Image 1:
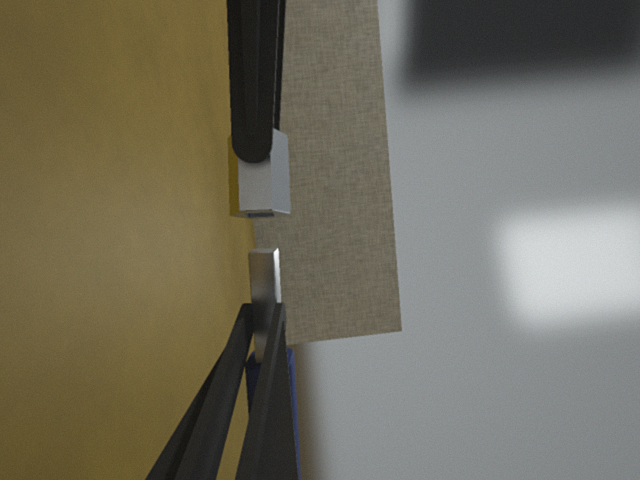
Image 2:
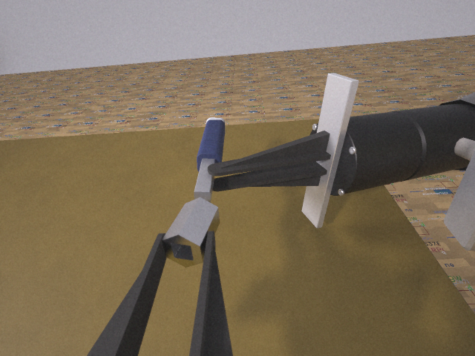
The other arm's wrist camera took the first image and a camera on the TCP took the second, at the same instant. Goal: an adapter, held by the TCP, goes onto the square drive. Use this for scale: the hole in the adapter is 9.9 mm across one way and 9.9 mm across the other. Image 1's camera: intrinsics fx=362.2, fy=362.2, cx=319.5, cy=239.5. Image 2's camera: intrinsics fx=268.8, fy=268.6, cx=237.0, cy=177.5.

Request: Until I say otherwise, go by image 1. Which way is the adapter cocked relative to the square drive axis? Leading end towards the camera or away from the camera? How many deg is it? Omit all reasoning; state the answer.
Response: towards, 13 degrees
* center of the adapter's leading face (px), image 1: (260, 214)
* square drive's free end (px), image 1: (263, 250)
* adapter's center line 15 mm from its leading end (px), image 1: (258, 173)
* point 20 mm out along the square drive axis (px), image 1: (259, 195)
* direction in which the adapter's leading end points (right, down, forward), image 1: [0.05, 1.00, -0.08]
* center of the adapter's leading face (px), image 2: (202, 212)
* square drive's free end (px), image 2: (202, 198)
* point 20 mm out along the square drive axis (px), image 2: (198, 221)
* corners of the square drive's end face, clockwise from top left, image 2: (193, 191), (210, 192), (210, 205), (194, 204)
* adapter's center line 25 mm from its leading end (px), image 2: (185, 246)
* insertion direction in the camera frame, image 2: [0.00, -0.53, 0.85]
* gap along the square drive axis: 13.2 mm
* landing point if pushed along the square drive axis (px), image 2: (205, 198)
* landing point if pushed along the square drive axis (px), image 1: (262, 251)
